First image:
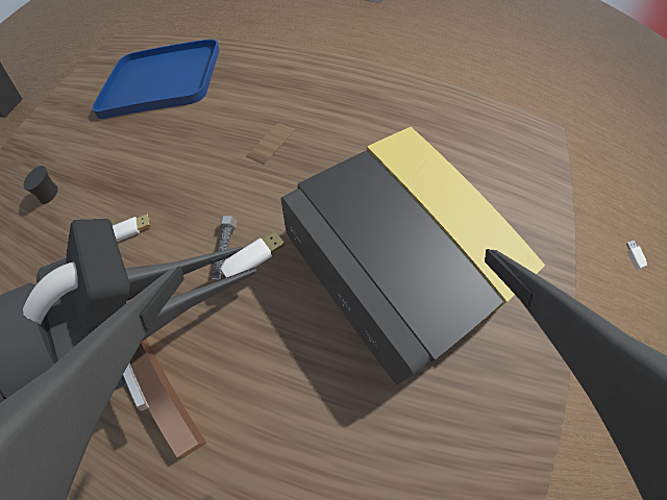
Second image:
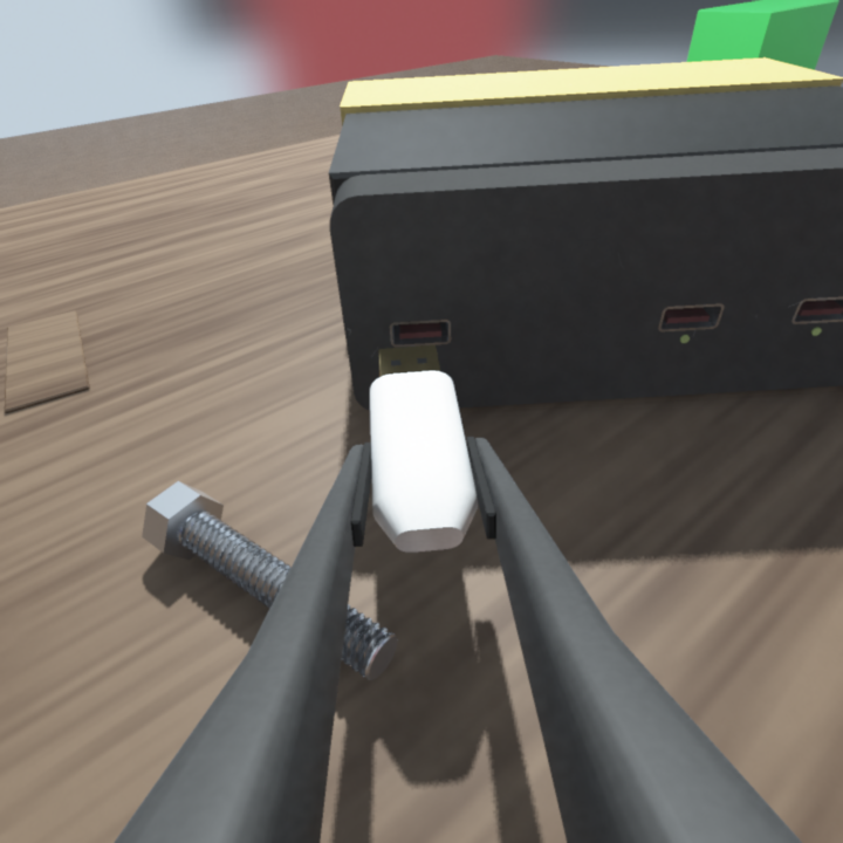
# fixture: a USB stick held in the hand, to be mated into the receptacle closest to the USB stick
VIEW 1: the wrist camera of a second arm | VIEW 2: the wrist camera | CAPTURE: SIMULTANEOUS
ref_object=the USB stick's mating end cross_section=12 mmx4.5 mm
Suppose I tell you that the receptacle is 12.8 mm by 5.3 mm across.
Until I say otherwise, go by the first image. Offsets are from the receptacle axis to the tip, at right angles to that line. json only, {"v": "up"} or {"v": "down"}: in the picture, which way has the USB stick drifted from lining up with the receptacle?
{"v": "up"}
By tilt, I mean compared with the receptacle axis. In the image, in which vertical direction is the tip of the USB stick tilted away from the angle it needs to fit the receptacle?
Up
